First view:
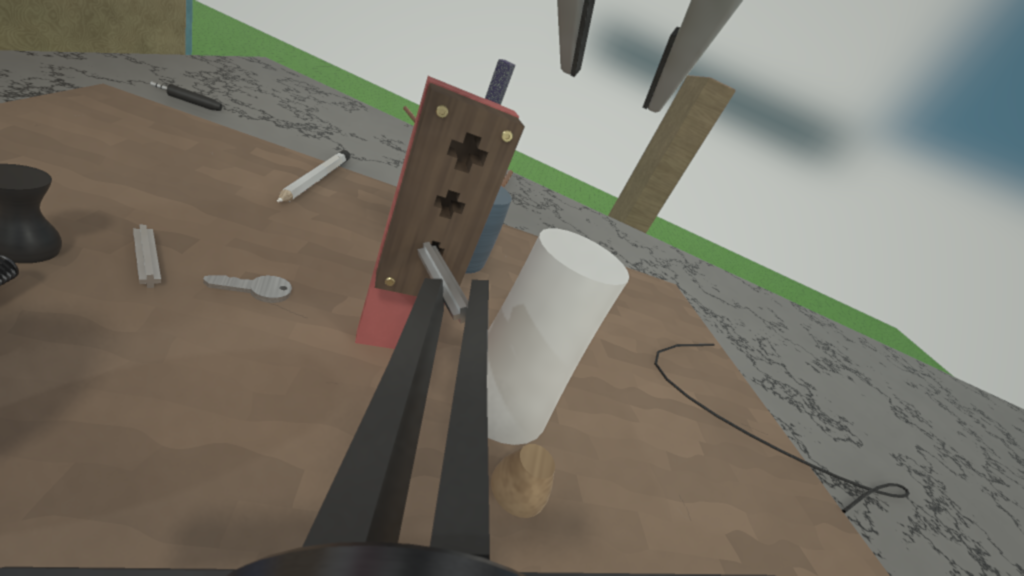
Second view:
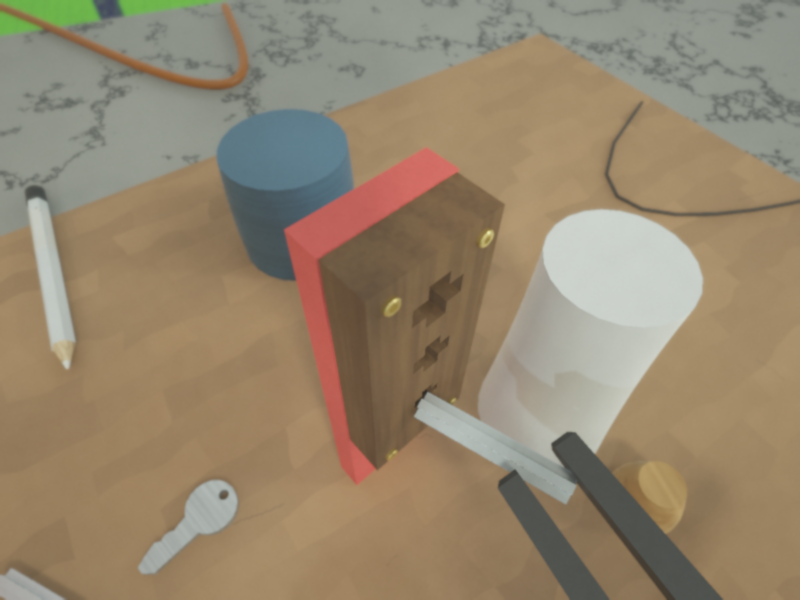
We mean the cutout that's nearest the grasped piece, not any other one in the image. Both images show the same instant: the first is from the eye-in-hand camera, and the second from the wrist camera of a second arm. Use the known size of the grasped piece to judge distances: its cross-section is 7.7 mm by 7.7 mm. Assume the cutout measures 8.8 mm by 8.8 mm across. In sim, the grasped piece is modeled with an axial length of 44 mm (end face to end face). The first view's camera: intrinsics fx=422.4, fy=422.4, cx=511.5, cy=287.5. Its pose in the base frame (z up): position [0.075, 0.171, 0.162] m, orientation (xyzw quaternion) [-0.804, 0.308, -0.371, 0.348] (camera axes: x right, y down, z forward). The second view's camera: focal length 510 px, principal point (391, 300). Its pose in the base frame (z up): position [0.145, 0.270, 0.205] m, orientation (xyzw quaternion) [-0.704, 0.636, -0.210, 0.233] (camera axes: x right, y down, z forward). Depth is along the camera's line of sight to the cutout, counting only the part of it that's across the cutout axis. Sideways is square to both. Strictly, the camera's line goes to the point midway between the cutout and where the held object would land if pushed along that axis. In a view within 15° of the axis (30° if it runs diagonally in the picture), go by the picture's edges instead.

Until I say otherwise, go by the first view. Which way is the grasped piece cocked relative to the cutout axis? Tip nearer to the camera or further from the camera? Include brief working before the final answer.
Tip at (426, 249)
30 mm back along its center line: (450, 292)
If it were straight, that would be at (429, 290)
The difference has a component of 4.9 px further from the camera
At about 2.13 px/mm, that's 4.9 / 2.13 = 2.3 mm
Its tail end leans asin(2.3 / 30) = 4° that way, so its tip points nearer to the camera
Final answer: Nearer
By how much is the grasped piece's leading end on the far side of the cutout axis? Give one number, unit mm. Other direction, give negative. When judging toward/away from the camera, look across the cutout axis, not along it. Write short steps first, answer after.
The first view: tip at (426, 249), cutout at (433, 250)
The second view: tip at (421, 404), cutout at (426, 395)
Let g be the gap along the axis, d the offset away from the first view's camera, and s the offset to the right in the first view
s ≈ -2.9 mm
In the first view it looks -0.4 mm out along the axis: 0.51 g + 0.86 d + 0.01 s = -0.4
In the second view it looks 0.9 mm out along the axis: 0.96 g + 0.28 d = 0.9
Solving: g = 1.3 mm, d = -1.2 mm
Final answer: -1.2
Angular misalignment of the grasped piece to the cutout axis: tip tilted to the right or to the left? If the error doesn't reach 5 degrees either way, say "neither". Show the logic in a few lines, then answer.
Tip at (426, 249)
30 mm back along its center line: (450, 292)
If it were straight, that would be at (429, 290)
The difference has a component of 20.6 px to the right
At about 2.67 px/mm, that's 20.6 / 2.67 = 7.7 mm
Its tail end leans asin(7.7 / 30) = 15° that way, so its tip points to the left
Final answer: Left
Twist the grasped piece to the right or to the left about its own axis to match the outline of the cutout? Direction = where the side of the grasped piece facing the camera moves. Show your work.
Across its tip, its midline runs from (417, 251) to (435, 248)
Matched to the cutout, that would run from (418, 249) to (434, 250)
So it's rolled about 20° to the left
Final answer: Right
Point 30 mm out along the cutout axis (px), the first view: (437, 290)
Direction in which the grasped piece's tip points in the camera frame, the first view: [-0.44, -0.60, 0.67]
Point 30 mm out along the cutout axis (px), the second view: (507, 474)
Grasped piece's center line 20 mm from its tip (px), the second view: (486, 441)
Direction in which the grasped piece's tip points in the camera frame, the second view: [-0.84, -0.42, 0.34]
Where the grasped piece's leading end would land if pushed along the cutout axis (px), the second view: (418, 401)
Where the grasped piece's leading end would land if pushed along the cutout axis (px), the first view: (426, 248)
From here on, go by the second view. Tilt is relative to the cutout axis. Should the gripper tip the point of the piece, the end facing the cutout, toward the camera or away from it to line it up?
Away from it
